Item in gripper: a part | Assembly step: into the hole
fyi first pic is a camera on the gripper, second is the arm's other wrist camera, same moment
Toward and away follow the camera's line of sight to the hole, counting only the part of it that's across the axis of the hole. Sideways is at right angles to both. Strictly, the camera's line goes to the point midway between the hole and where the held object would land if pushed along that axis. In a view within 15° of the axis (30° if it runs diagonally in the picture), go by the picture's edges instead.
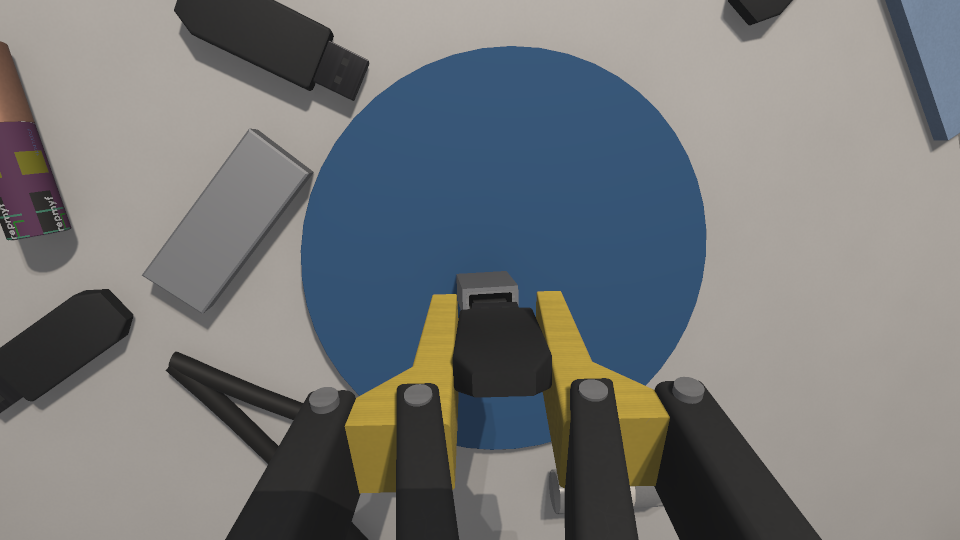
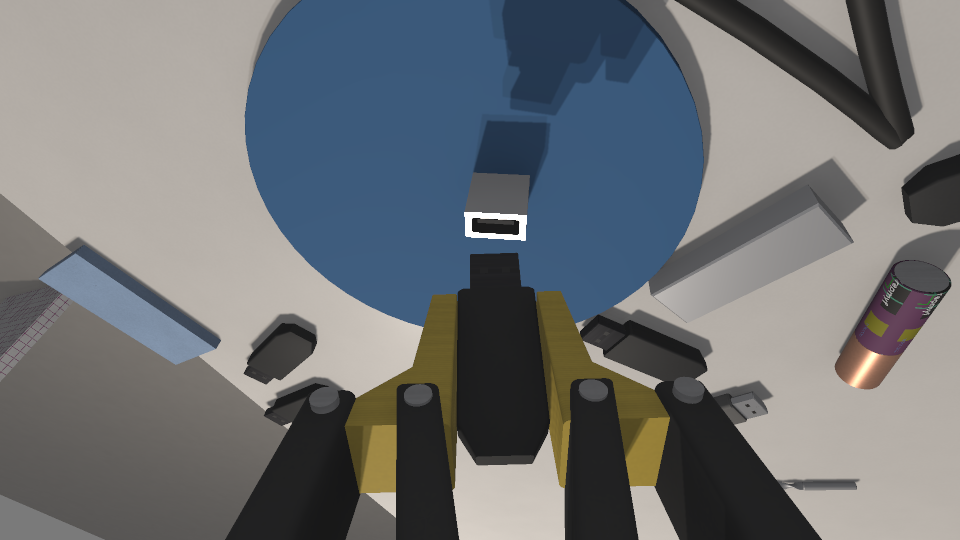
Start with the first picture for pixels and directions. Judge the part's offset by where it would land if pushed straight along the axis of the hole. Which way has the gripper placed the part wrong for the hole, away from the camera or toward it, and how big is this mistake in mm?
Toward the camera, 1.3 mm.
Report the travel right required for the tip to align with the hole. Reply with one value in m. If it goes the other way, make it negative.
0.0001
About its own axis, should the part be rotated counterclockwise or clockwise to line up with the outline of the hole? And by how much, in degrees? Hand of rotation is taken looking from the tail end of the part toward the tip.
0°
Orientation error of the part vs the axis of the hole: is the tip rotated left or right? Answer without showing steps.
Right
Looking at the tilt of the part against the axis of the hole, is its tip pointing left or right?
Right
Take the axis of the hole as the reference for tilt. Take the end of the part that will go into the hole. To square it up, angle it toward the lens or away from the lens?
Toward the lens
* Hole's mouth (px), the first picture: [490, 301]
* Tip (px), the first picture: [494, 310]
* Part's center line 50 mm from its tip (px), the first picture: [504, 383]
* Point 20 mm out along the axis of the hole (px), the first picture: [503, 325]
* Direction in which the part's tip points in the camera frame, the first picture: [0.01, -0.16, 0.99]
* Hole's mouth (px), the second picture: [495, 226]
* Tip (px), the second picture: [493, 258]
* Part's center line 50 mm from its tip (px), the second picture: [504, 458]
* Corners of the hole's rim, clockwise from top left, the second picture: [471, 217], [519, 220], [518, 235], [472, 232]
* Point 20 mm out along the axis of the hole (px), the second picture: [487, 280]
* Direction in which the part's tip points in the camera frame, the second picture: [-0.01, -0.75, 0.66]
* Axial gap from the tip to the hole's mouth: 0.0113 m
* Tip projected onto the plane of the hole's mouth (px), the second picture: [497, 229]
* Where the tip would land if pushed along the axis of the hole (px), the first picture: [488, 298]
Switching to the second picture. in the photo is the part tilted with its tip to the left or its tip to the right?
left
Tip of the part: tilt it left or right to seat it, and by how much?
Right by 8°
